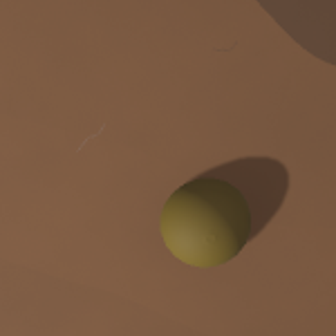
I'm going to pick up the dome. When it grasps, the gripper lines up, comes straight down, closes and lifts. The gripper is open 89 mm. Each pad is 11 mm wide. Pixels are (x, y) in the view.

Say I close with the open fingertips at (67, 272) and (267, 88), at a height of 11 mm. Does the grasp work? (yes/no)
no
